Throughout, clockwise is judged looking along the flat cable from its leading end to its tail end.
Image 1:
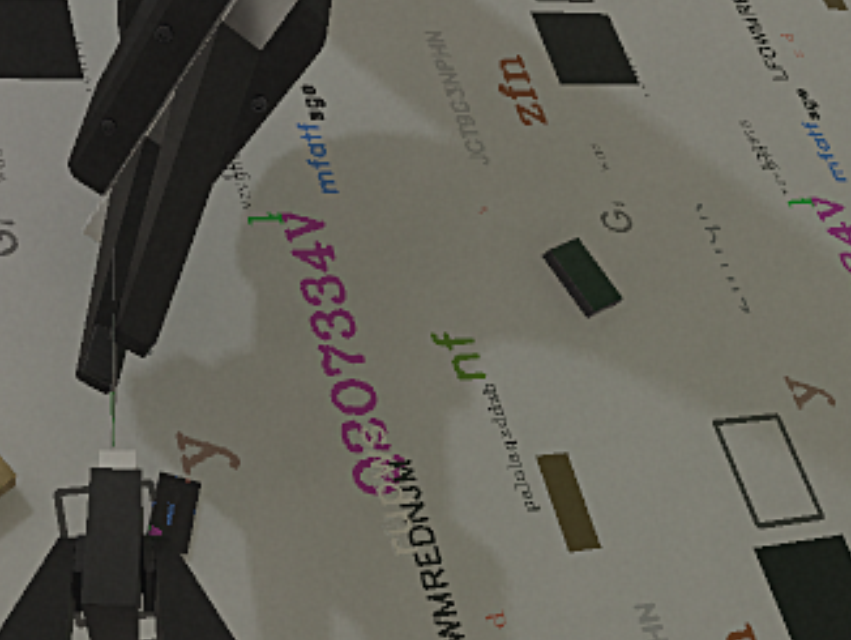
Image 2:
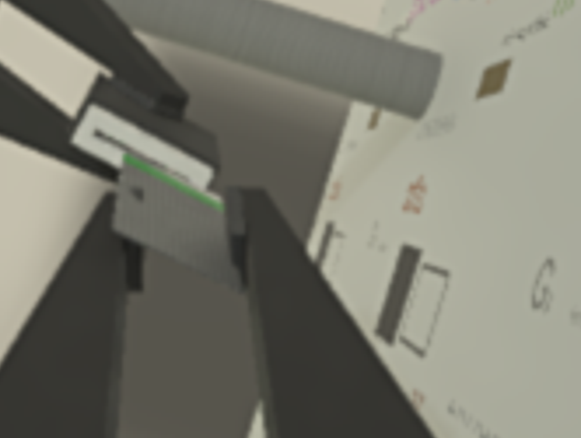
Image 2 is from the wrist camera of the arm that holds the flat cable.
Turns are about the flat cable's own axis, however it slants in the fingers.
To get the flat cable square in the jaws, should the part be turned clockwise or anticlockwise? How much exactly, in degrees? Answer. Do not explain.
Clockwise, 30°
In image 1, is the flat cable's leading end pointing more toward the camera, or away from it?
Toward
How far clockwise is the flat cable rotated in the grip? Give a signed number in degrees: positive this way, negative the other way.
-30
